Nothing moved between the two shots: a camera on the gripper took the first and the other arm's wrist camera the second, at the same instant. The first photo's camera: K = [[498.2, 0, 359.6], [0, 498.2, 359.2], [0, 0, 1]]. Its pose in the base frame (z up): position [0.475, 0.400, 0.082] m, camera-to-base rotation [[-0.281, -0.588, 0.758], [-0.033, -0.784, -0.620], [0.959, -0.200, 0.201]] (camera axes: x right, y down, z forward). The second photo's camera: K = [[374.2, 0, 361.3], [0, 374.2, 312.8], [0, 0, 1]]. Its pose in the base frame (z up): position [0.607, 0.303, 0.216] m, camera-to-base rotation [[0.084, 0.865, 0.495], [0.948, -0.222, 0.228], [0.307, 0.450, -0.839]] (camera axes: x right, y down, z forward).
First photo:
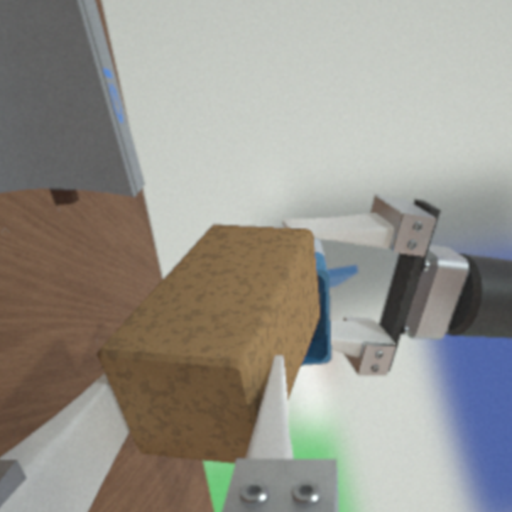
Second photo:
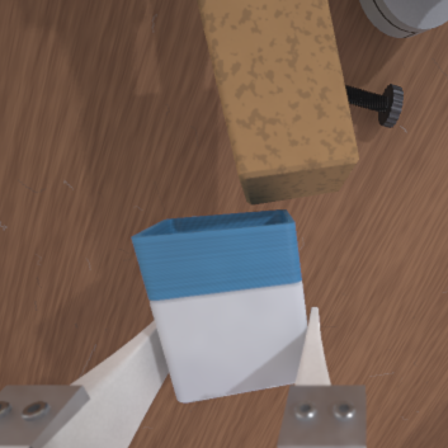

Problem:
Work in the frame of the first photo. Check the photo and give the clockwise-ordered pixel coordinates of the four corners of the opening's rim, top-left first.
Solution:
(216, 279), (324, 273), (328, 360), (231, 369)

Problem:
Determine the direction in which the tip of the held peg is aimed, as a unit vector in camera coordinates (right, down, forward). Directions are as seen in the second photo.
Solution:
[0.20, 0.97, 0.10]

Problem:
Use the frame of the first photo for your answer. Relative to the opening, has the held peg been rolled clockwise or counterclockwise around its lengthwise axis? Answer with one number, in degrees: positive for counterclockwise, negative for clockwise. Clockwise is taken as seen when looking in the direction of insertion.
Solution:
+0.8

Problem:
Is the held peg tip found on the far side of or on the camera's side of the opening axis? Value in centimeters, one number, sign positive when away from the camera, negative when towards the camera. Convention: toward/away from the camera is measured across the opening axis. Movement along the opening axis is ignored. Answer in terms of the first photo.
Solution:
-2.5

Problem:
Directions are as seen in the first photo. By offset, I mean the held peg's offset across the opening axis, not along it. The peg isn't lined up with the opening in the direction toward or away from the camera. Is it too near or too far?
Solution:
Too near

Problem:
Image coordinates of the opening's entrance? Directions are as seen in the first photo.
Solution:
(276, 323)

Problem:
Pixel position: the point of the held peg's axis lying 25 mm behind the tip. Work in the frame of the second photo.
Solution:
(280, 105)

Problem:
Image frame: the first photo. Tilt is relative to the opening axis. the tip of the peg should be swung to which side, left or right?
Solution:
left

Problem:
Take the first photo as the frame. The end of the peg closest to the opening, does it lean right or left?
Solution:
It leans right.

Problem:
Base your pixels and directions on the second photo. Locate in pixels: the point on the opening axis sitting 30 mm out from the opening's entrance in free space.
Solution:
(202, 112)

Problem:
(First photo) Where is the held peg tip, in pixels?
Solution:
(268, 272)

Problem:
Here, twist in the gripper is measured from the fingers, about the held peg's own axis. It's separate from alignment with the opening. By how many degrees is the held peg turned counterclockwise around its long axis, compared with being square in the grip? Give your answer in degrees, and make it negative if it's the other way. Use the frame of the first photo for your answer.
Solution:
+0.5

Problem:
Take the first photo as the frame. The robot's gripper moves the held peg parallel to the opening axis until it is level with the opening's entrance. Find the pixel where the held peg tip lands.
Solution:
(268, 262)

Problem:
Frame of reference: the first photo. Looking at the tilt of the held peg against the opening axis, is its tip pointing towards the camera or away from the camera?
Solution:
Towards

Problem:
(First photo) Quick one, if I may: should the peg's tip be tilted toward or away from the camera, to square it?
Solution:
Away

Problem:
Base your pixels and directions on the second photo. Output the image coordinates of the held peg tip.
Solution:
(298, 186)

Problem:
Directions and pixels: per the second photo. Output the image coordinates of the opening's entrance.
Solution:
(222, 220)

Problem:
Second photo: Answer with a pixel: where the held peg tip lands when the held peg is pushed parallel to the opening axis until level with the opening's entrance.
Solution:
(301, 213)

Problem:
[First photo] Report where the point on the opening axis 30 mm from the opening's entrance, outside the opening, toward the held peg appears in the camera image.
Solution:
(277, 367)

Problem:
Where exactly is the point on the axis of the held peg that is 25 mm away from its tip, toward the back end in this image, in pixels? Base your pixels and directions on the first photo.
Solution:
(244, 312)
